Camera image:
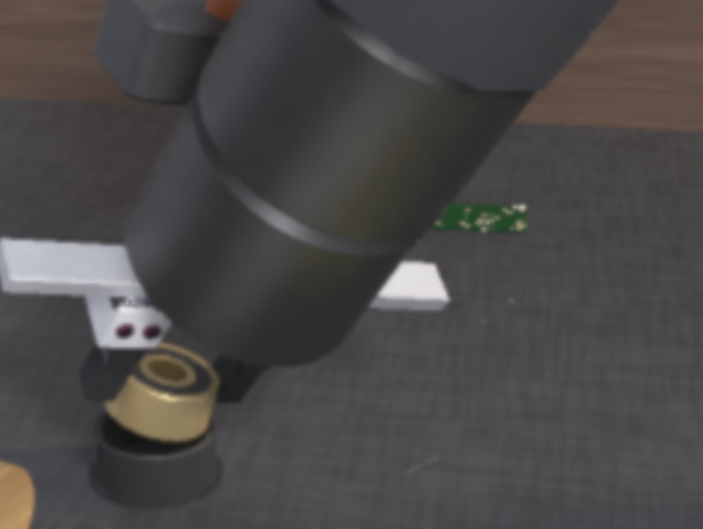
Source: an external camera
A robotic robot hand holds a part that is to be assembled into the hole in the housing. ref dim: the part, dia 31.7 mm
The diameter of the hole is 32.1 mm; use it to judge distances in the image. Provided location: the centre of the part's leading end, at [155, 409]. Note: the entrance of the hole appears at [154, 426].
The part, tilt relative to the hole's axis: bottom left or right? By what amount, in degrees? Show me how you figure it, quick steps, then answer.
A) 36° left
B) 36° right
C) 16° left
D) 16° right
Bottom at [155, 409]
10 mm back along its center line: [164, 380]
If it were straight, that would be at [154, 379]
The difference has a component of 9.5 px right
At about 3.41 px/mm, that's 9.5 / 3.41 = 2.8 mm
Its back end leans asin(2.8 / 10) = 16° that way, so its bottom points left
So: C
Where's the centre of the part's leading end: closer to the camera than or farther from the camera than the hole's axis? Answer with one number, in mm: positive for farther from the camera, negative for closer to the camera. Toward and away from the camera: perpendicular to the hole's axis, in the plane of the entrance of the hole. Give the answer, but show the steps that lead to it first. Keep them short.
Bottom at [155, 409], hole at [154, 426]
Gap along the axis ≈ 4.6 mm
Pushed straight in, it lands at [156, 422]
Its miss has a component of 4.0 px farther from the camera
Scale that way ≈ 1.64 px/mm
Offset = 4.0 / 1.64 = 2.4 mm
So: +2.4
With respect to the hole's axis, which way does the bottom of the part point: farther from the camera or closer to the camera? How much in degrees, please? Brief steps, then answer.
Bottom at [155, 409]
10 mm back along its center line: [164, 380]
If it were straight, that would be at [154, 379]
The difference has a component of 0.8 px closer to the camera
At about 1.57 px/mm, that's 0.8 / 1.57 = 0.5 mm
Its back end leans asin(0.5 / 10) = 3° that way, so its bottom points farther from the camera
So: Farther, 3°
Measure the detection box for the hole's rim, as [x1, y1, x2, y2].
[100, 401, 208, 454]
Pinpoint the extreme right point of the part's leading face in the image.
[207, 420]
